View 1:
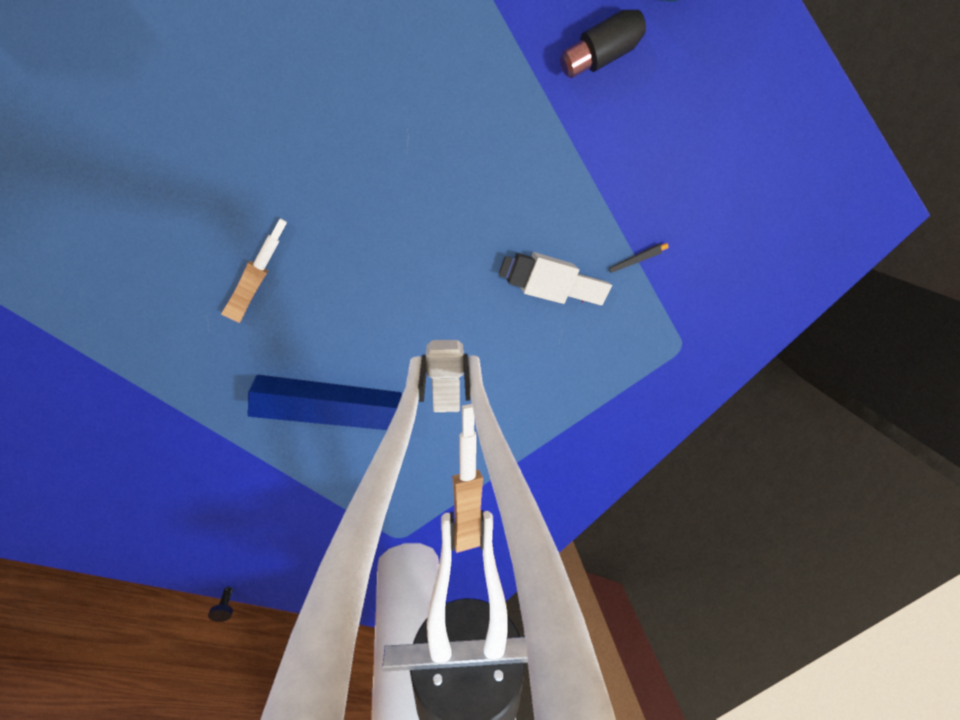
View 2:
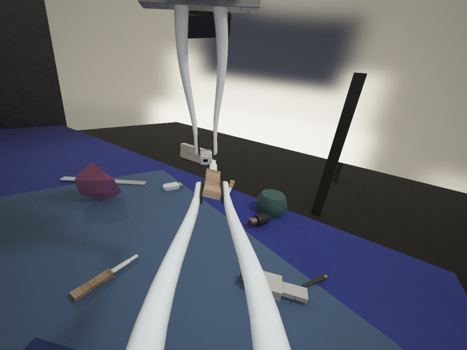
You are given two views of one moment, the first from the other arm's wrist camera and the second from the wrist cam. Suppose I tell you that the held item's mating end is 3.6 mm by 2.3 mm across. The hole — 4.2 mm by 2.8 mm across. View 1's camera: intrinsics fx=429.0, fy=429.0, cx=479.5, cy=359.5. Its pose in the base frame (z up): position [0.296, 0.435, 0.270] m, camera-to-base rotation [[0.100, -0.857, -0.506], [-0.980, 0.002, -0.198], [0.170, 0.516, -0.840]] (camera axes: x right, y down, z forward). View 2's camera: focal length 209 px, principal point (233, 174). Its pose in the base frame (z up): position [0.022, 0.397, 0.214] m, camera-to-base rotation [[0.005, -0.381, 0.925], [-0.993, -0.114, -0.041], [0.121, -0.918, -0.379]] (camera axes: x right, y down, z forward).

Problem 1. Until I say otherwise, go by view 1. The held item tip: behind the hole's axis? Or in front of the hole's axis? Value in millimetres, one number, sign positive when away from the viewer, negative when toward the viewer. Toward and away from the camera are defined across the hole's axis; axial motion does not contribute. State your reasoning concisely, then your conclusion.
View 1: tip at (468, 406), hole at (446, 406)
View 2: tip at (213, 160), hole at (205, 160)
Let g be the gap along the axis, d the offset away from view 1's camera, and s the offset to the right in view 1
s ≈ 7.5 mm
In view 1 it looks 0.5 mm out along the axis: 0.83 g - 0.56 d + 0.02 s = 0.5
In view 2 it looks -1.0 mm out along the axis: 0.28 g + 0.94 d - 0.18 s = -1.0
Solving: g = 0.6 mm, d = 0.2 mm
Final answer: 0.2
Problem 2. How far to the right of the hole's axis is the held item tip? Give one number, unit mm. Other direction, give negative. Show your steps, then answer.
Tip at (468, 406), hole at (446, 406)
Gap along the axis ≈ 0.6 mm
Pushed straight in, it lands at (468, 405)
Its miss has a component of 21.4 px to the right
Scale that way ≈ 2.84 px/mm
Offset = 21.4 / 2.84 = 7.5 mm
Final answer: 7.5
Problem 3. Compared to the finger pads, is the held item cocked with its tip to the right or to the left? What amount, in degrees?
Right, 1 deg
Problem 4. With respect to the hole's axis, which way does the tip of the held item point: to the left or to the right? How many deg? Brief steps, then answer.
Tip at (468, 406)
50 mm back along its center line: (467, 507)
If it were straight, that would be at (468, 508)
The difference has a component of 1.3 px to the left
At about 2.45 px/mm, that's 1.3 / 2.45 = 0.5 mm
Its tail end leans asin(0.5 / 50) = 1° that way, so its tip points to the right
Final answer: Right, 1 deg
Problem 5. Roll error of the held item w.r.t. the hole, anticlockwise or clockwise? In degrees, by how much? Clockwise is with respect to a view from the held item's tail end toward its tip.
Unclear from this view: probably between 46 deg clockwise and 6 deg clockwise. I'd look again from closer, or from another side.
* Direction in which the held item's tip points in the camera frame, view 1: [0.02, -0.88, -0.48]
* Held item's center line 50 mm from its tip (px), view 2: (212, 180)
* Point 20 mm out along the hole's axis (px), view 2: (204, 167)
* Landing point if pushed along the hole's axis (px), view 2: (213, 160)
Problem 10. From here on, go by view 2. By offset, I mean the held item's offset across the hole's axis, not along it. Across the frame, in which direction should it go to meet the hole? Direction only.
left
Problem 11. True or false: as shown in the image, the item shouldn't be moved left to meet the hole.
False
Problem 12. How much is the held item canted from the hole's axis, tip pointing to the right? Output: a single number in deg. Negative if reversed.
1
